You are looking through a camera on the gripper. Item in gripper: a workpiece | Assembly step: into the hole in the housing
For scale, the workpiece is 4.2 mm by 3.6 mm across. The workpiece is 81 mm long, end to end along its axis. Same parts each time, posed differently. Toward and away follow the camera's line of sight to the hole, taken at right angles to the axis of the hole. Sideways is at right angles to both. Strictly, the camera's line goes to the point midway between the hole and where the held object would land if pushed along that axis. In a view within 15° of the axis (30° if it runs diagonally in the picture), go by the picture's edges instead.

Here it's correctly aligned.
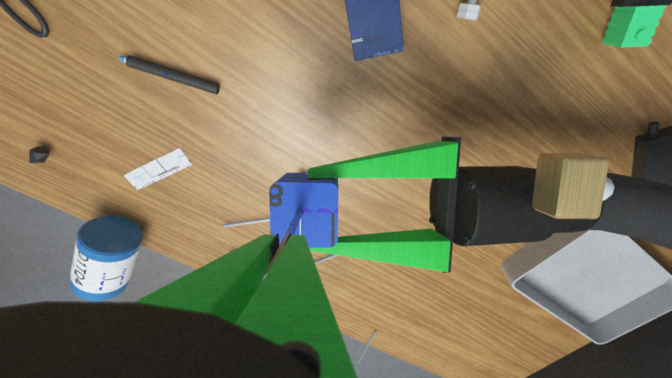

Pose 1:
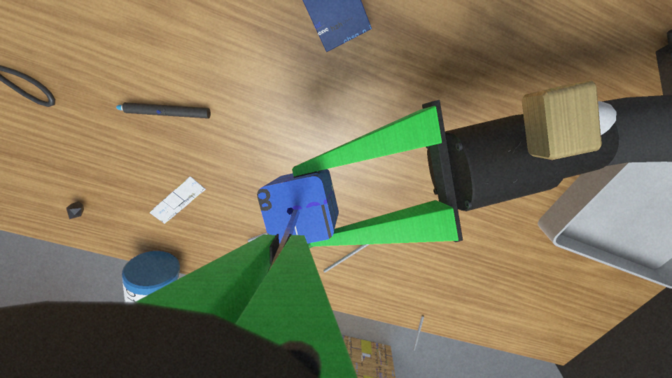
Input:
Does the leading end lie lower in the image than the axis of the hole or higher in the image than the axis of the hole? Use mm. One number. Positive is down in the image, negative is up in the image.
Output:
0
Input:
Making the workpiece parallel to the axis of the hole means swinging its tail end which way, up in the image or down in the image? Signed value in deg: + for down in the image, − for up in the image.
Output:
0.8
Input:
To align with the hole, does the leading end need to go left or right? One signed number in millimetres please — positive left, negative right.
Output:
4
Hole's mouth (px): (290, 211)
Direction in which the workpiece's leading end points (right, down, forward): [-0.04, -0.17, 0.99]

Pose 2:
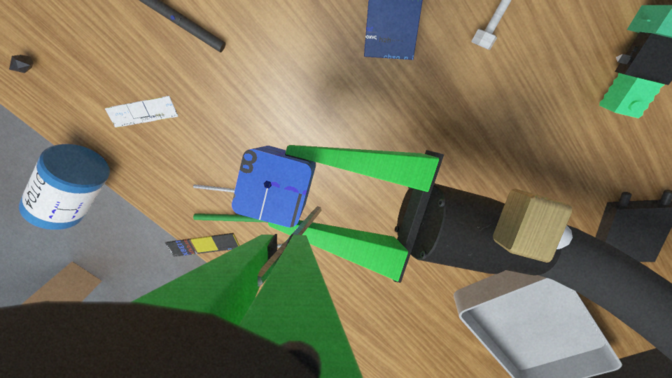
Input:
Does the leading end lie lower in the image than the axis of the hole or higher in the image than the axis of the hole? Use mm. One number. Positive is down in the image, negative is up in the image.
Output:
14
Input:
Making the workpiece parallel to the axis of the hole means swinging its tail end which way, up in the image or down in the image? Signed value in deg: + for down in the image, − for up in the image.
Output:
-2.2
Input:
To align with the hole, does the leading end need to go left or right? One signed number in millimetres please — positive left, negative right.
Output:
28
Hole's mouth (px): (267, 184)
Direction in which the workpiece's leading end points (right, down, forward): [0.18, -0.21, 0.96]
